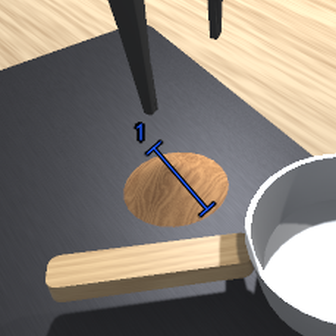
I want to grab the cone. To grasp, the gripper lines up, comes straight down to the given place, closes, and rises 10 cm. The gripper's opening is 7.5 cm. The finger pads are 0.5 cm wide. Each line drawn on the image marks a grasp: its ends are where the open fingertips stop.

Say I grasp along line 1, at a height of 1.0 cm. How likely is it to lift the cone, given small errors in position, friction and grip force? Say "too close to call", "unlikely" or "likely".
unlikely
